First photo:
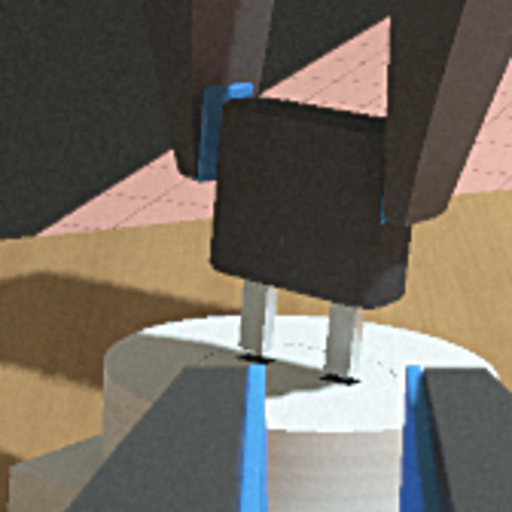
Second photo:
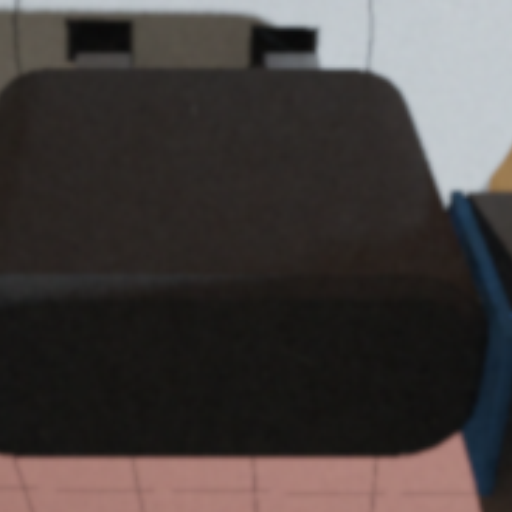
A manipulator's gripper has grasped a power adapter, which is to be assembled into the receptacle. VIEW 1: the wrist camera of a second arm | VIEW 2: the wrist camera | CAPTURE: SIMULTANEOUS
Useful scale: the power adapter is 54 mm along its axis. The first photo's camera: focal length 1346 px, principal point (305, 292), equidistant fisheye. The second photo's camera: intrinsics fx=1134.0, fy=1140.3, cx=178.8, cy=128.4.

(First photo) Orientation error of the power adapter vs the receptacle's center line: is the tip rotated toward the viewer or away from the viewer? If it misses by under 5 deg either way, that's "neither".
neither
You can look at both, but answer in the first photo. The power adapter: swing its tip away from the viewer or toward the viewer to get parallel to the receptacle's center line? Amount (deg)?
toward, 1.7 deg
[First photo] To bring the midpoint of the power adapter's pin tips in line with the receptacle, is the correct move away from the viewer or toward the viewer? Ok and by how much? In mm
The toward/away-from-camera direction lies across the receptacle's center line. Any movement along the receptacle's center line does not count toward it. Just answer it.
away, 2.0 mm
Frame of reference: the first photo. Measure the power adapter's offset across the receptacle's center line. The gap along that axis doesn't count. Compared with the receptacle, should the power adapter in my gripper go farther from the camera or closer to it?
It should go farther from the camera.
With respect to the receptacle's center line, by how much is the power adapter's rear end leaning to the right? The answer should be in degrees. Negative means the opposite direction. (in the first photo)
+2.4
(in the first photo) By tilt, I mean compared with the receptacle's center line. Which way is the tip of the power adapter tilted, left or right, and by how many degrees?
Left, 2.4 degrees
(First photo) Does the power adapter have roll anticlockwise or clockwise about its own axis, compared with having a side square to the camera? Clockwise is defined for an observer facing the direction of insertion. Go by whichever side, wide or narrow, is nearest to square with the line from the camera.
clockwise
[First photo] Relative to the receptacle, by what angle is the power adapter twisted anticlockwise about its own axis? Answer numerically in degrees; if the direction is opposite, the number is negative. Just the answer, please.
+0.9
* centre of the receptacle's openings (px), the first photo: (297, 369)
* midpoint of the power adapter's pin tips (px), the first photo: (296, 361)
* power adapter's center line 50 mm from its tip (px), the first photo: (319, 130)
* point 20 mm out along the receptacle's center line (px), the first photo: (302, 278)
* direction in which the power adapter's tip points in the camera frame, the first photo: [-0.10, 0.96, 0.26]
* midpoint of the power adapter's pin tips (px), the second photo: (197, 67)
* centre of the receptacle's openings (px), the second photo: (191, 44)
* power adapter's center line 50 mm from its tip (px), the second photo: (206, 347)
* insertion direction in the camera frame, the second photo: [0.05, -0.49, 0.87]
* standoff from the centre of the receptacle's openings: 2.2 mm
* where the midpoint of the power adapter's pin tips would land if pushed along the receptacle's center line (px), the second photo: (198, 59)
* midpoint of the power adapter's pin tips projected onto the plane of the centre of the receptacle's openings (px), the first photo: (296, 371)
